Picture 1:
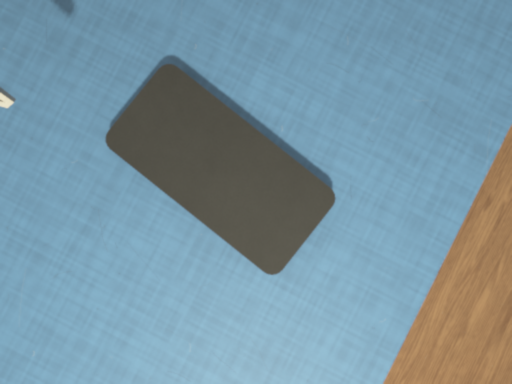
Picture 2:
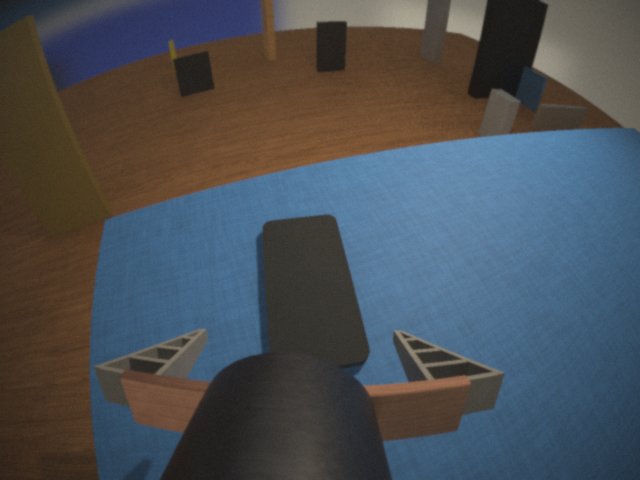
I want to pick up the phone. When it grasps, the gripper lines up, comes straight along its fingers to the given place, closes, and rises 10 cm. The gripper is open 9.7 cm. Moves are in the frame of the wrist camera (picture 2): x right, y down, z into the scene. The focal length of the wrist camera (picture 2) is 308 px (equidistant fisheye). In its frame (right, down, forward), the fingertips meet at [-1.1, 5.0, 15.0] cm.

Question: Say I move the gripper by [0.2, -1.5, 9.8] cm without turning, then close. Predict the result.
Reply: It's held firmly, and lifts cleanly.
